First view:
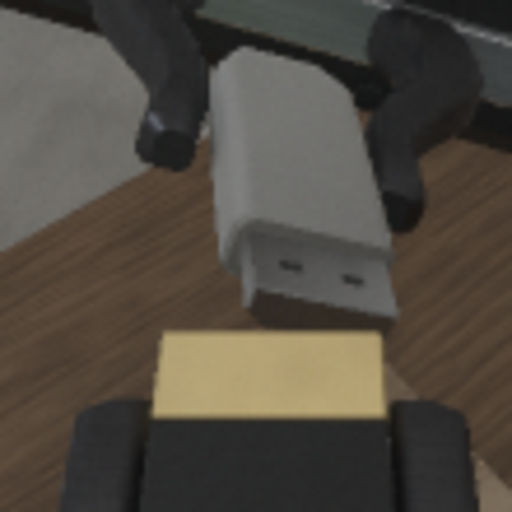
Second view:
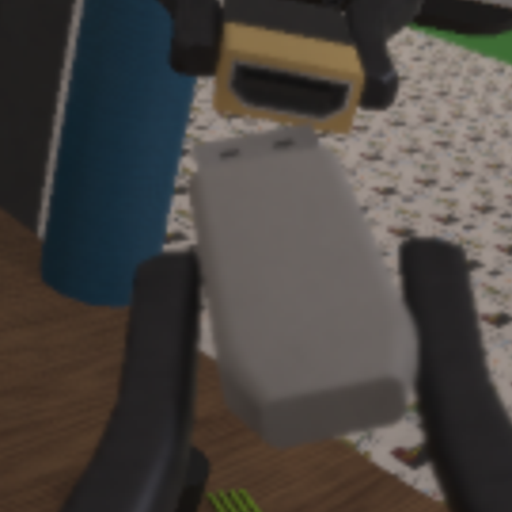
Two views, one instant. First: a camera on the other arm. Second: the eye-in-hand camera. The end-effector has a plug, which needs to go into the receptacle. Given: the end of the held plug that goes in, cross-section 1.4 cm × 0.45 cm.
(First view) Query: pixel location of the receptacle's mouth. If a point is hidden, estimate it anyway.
(272,372)
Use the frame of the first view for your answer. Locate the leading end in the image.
(319,320)
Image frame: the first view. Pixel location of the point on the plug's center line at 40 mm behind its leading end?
(280,105)
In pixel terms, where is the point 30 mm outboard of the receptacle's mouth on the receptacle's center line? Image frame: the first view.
(279,178)
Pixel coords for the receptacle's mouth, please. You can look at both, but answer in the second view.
(288,92)
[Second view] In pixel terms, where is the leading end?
(254,149)
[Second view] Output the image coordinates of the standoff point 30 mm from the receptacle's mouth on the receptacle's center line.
(305,207)
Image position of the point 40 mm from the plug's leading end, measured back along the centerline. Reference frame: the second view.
(317,358)
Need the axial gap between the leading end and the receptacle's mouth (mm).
11 mm
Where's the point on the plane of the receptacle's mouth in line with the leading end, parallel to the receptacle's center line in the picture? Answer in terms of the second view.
(252,111)
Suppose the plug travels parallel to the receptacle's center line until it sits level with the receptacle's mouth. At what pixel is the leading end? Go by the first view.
(320,402)
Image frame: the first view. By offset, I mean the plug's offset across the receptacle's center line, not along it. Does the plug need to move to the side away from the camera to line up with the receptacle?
No
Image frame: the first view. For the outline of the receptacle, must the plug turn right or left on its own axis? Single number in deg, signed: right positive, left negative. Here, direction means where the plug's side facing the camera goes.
-20
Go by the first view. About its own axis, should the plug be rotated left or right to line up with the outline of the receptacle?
left
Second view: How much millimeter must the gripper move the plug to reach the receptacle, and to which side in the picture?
5 mm to the right
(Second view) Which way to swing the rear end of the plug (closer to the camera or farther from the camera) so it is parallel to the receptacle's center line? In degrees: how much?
closer, 2°
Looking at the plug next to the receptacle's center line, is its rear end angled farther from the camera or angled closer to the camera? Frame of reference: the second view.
farther
